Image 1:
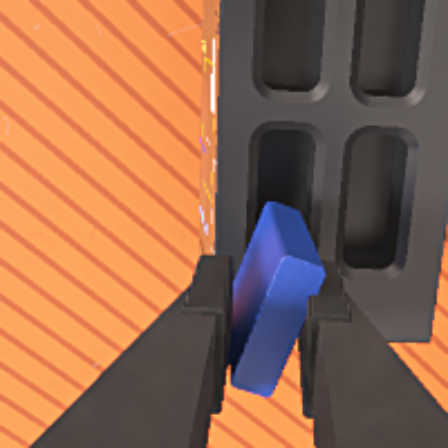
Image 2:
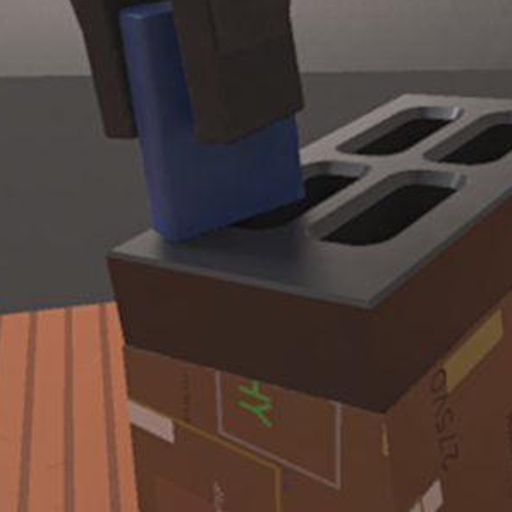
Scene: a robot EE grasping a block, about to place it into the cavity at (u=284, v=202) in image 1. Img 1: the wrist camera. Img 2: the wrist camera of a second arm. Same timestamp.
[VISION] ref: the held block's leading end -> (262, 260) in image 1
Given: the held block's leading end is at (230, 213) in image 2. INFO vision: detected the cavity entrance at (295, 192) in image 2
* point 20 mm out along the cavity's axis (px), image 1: (289, 229)
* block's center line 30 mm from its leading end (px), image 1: (274, 316)
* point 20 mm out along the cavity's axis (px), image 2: (280, 80)
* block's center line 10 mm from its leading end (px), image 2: (223, 156)
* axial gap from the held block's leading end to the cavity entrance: 0 mm
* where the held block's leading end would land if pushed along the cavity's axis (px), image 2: (231, 216)
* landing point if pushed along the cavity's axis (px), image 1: (262, 259)
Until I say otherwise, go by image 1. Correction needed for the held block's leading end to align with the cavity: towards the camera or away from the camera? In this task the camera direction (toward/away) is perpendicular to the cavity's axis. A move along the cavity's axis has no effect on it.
towards
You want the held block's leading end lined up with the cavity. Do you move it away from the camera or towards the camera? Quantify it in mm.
towards, 12 mm
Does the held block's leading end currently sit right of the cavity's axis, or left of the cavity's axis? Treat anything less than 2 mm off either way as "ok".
left
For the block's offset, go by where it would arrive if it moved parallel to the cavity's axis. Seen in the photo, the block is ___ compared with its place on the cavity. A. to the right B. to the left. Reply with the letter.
B
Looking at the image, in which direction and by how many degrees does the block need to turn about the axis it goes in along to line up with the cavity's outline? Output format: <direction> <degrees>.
counterclockwise 19.0
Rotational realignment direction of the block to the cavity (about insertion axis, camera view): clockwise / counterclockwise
counterclockwise
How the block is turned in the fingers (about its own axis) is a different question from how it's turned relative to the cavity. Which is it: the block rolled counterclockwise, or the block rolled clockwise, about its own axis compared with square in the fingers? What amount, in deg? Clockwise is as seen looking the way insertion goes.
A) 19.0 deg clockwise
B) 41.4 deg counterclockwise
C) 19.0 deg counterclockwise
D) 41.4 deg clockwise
A
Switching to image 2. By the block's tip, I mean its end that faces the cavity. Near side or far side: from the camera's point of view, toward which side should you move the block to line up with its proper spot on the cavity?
Far side
